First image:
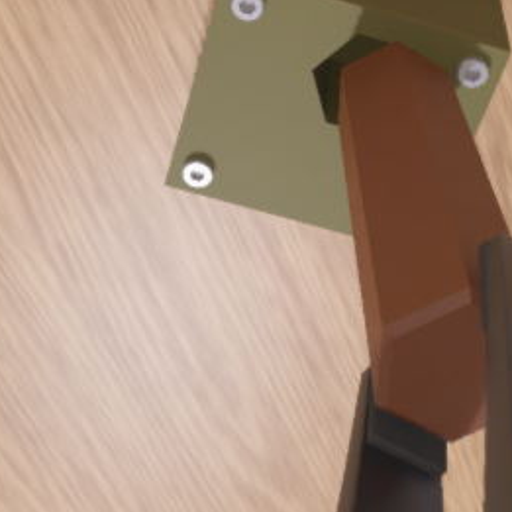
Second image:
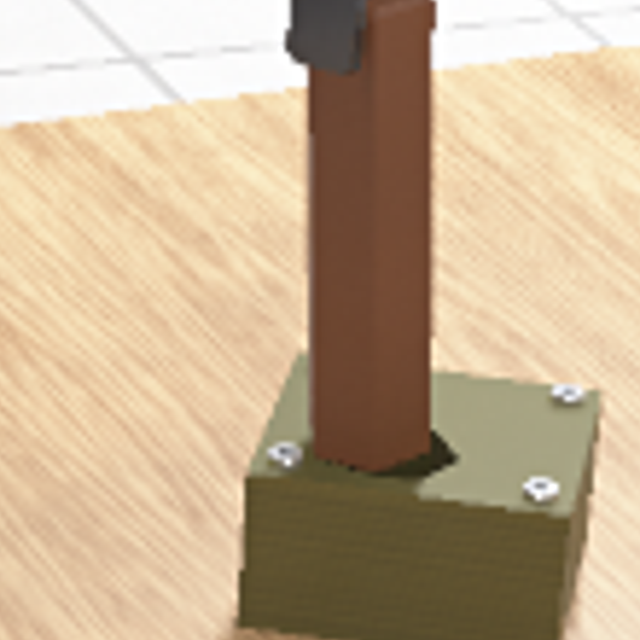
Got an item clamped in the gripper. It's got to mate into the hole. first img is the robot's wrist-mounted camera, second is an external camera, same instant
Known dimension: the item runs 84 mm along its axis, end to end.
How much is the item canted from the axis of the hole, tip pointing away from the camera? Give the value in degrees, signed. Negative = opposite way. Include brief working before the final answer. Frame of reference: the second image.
If it were straight, the item would be seen about 64° from end-on
It's seen about 56° from end-on
Its rear end leans 64 - 56 = 8° nearer to the camera, so its tip points further from the camera
Answer: +8
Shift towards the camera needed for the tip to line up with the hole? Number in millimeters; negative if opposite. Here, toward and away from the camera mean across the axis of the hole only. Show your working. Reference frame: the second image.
The second image: tip at [369, 440], hole at [393, 450]
The first image: tip at [391, 95], hole at [370, 87]
Let g be the gap along the axis, d the offset away from the second image's camera, and s the offset to the right in the second image
s ≈ -4.0 mm
In the second image it looks 1.3 mm out along the axis: 0.9 g + 0.45 d = 1.3
In the first image it looks 1.4 mm out along the axis: 0.48 g + 0.86 d - 0.15 s = 1.4
Solving: g = 1.4 mm, d = 0.2 mm
Answer: +0.2
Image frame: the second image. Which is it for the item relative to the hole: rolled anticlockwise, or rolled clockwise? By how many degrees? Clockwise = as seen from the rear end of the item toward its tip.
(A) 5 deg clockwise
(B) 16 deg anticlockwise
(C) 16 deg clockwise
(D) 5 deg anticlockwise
C
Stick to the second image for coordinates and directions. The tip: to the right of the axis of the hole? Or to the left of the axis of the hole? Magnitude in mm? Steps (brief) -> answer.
Tip at [369, 440], hole at [393, 450]
Gap along the axis ≈ 1.4 mm
Pushed straight in, it lands at [368, 448]
Its miss has a component of 24.4 px to the left
Scale that way ≈ 6.1 px/mm
Offset = 24.4 / 6.1 = 4.0 mm
Answer: left, 4.0 mm
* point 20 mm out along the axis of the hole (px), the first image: [369, 144]
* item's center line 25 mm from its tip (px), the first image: [406, 154]
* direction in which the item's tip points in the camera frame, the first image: [-0.09, -0.43, 0.90]
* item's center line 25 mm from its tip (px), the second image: [369, 311]
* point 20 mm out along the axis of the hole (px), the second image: [402, 340]
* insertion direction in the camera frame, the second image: [-0.03, 0.88, 0.47]
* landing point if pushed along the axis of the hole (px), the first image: [391, 91]
